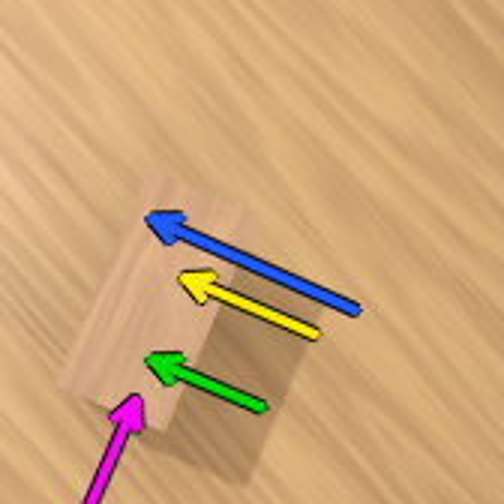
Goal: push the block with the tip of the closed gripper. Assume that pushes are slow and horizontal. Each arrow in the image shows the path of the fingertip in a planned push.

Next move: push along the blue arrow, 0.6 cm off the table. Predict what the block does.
It slides, and turns counterclockwise by about 50° (seen from above).
